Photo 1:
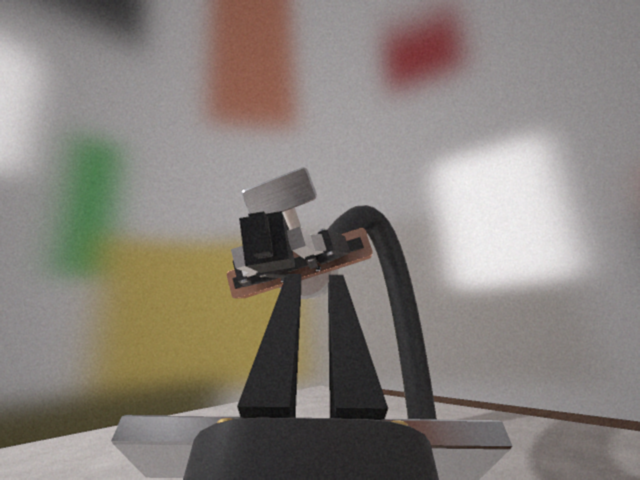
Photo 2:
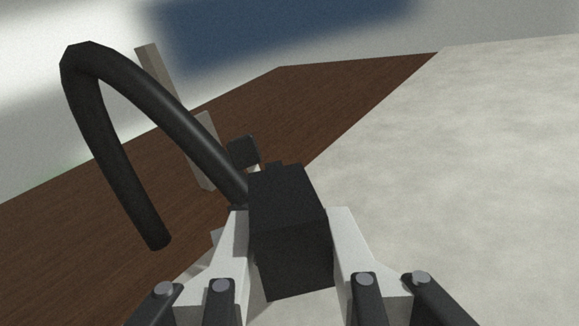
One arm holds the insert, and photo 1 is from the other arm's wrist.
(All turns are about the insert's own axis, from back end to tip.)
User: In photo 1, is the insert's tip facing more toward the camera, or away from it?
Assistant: toward
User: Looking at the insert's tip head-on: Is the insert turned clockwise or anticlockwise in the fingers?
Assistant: clockwise
